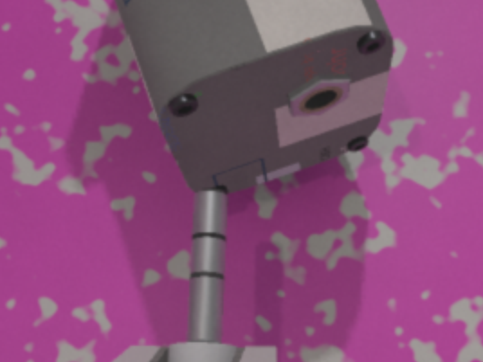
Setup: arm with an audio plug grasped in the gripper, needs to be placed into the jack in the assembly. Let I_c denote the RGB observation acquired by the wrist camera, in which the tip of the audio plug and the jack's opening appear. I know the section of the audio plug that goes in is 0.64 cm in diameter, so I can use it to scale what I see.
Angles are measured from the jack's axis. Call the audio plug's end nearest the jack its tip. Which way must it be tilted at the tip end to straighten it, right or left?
left

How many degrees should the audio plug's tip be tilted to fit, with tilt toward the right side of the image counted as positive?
-20.9°

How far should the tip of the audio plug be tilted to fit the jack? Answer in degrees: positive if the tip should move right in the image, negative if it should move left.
-20.9°

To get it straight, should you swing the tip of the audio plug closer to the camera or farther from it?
closer

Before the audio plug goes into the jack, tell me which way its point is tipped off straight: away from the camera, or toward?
Away

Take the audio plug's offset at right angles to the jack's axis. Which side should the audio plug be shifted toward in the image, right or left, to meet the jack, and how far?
Right, 26.0 mm

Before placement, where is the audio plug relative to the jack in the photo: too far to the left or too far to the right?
It's too far to the left.
